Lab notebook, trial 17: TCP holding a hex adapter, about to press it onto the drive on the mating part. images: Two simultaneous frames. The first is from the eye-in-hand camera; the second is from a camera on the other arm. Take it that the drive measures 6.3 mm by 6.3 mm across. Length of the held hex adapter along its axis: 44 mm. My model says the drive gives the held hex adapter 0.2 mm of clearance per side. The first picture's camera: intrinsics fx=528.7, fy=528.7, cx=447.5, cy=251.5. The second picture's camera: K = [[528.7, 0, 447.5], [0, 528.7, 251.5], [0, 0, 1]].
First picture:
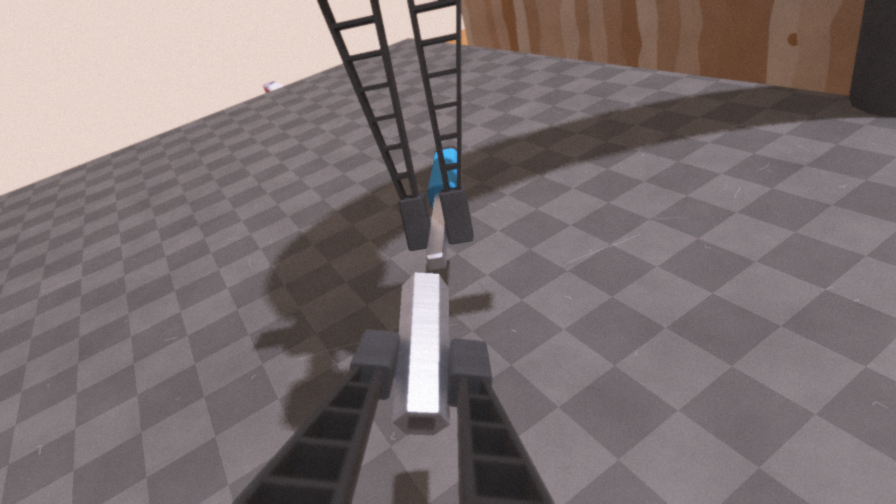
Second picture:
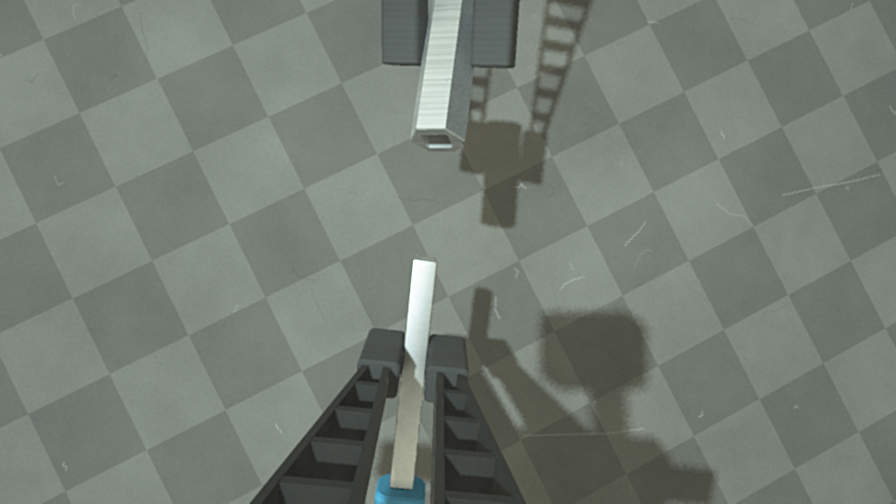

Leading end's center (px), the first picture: (425, 286)
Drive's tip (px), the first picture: (435, 263)
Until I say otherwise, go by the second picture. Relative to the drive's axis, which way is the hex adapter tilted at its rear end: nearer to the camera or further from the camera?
Further
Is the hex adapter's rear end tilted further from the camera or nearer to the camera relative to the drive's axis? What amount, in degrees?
Further, 18°
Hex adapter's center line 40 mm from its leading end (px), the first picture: (421, 407)
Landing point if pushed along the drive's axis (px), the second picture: (424, 258)
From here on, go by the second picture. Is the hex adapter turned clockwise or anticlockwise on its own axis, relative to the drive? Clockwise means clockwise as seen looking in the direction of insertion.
Clockwise
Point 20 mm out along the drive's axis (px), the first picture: (432, 293)
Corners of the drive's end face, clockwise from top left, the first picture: (427, 258), (441, 255), (444, 268), (430, 270)
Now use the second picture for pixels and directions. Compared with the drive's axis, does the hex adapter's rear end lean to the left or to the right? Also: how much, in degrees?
Right, 1°
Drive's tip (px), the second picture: (425, 256)
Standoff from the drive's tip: 29.1 mm
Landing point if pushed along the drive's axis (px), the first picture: (431, 242)
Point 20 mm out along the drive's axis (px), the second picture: (433, 181)
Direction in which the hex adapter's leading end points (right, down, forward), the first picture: [-0.01, -0.71, 0.70]
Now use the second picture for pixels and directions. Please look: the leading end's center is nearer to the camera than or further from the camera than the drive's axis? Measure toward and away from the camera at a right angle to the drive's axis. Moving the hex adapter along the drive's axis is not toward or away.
Nearer
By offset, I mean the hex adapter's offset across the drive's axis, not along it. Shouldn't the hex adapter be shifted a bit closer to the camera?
No
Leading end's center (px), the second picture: (437, 141)
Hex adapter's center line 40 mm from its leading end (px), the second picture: (455, 4)
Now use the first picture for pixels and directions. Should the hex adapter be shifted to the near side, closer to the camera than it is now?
No
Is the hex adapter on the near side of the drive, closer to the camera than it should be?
Yes
